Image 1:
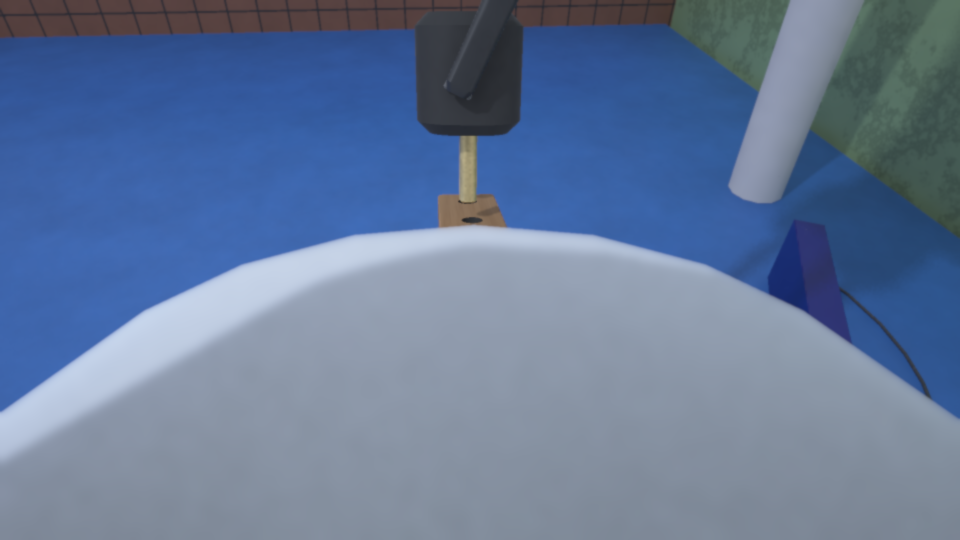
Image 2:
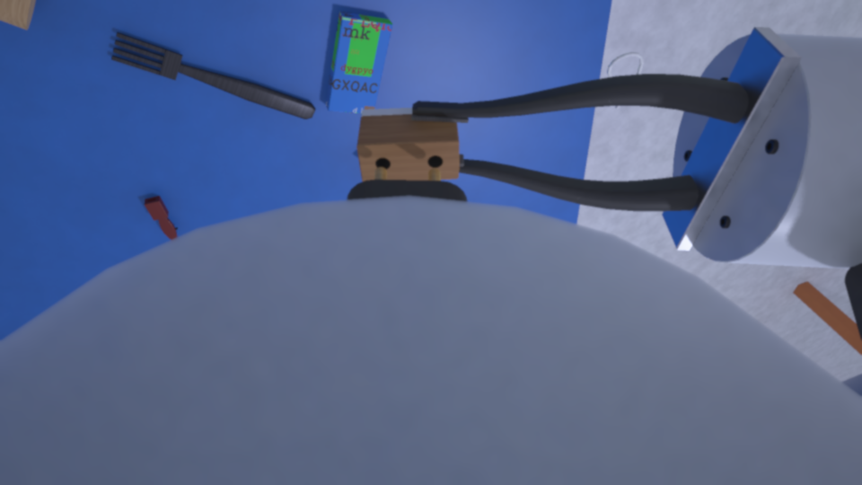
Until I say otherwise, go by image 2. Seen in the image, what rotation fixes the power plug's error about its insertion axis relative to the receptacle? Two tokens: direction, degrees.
anticlockwise 4.3
